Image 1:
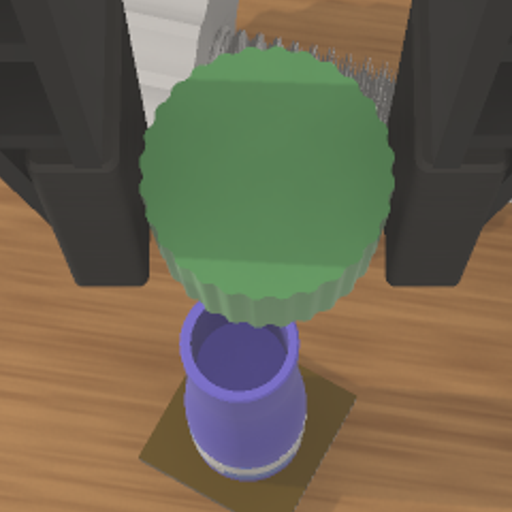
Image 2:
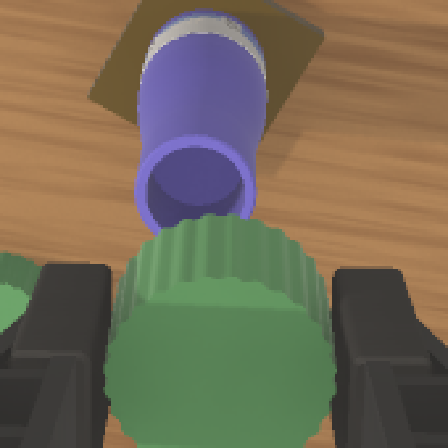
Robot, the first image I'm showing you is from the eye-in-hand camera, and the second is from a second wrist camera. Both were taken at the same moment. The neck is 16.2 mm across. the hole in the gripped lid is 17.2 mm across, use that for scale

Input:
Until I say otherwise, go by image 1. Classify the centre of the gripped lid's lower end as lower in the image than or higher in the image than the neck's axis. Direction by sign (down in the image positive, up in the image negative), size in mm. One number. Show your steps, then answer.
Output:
Leading end at [267, 214], neck at [239, 342]
Gap along the axis ≈ 43.9 mm
Pushed straight on, it lands at [268, 325]
Its miss has a component of 17.3 px up in the image
Scale that way ≈ 7.25 px/mm
Offset = 17.3 / 7.25 = 2.4 mm
Final answer: -2.4

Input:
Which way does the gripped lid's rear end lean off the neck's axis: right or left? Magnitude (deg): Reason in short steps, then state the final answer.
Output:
Leading end at [267, 214]
10 mm back along its center line: [267, 185]
If it were straight, that would be at [267, 177]
The difference has a component of 0.3 px left
At about 10.84 px/mm, that's 0.3 / 10.84 = 0.0 mm
Its rear end leans asin(0.0 / 10) = 0° that way
Final answer: 0°

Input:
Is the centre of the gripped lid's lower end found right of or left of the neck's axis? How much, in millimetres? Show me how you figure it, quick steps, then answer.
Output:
Leading end at [267, 214], neck at [239, 342]
Gap along the axis ≈ 43.9 mm
Pushed straight on, it lands at [268, 325]
Its miss has a component of 28.8 px right
Scale that way ≈ 7.41 px/mm
Offset = 28.8 / 7.41 = 3.9 mm
Final answer: right, 3.9 mm

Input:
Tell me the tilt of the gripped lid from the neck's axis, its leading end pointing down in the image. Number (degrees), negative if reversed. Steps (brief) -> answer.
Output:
Leading end at [267, 214]
10 mm back along its center line: [267, 185]
If it were straight, that would be at [267, 177]
The difference has a component of 8.2 px down in the image
At about 10.46 px/mm, that's 8.2 / 10.46 = 0.8 mm
Its rear end leans asin(0.8 / 10) = 5° that way, so its leading end points up in the image
Final answer: -5
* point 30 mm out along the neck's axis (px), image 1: [232, 278]
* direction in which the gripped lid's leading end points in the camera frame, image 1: [0.01, 0.04, 1.00]
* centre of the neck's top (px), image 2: [195, 194]
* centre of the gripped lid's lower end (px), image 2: [222, 311]
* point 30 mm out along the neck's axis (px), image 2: [189, 281]
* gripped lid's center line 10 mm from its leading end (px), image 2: [220, 358]
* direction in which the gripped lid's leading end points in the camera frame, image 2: [0.00, -0.44, 0.90]
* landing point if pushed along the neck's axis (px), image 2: [225, 177]
